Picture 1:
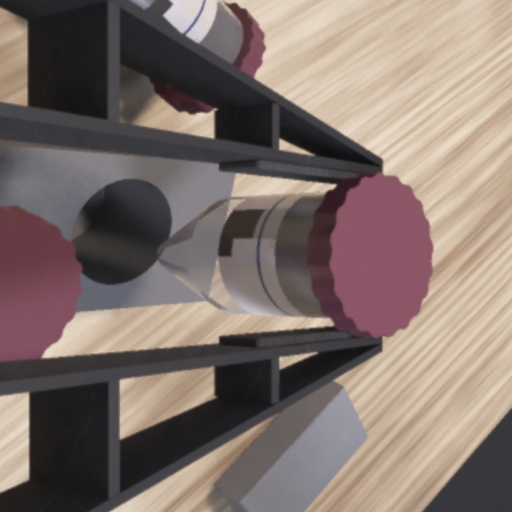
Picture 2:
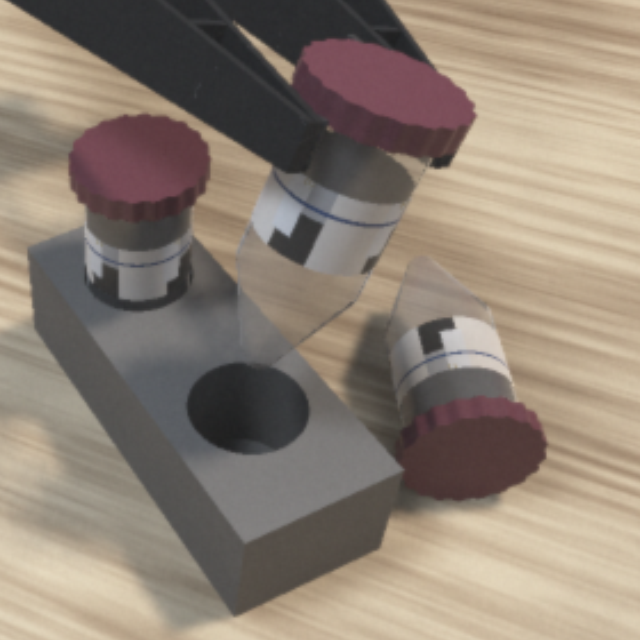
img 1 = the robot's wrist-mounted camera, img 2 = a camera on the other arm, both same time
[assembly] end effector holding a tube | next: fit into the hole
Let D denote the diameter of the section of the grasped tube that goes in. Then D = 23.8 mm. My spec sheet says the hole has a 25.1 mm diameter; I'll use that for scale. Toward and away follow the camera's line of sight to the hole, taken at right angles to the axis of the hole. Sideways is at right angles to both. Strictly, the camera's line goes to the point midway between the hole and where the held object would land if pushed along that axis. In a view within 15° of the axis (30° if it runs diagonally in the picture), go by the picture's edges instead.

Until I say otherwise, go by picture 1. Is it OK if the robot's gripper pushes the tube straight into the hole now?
Not yet. Tilt the tube's back end 18° toward the bottom of the picture and 9° further from the camera, pivoting on its tip. Then guide it straight in.
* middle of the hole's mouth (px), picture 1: (123, 232)
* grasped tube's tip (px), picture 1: (168, 254)
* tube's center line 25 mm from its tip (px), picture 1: (250, 255)
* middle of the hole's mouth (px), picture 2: (247, 406)
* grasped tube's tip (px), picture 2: (255, 359)
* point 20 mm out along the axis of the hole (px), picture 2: (255, 340)
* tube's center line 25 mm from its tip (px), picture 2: (305, 255)
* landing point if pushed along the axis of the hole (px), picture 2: (249, 408)
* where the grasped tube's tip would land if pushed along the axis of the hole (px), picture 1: (126, 232)

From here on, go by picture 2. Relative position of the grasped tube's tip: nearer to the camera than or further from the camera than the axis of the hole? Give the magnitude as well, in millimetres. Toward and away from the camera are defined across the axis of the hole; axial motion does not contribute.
nearer, 0.4 mm

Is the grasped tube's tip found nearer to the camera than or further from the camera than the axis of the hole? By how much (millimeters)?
nearer, 0.4 mm
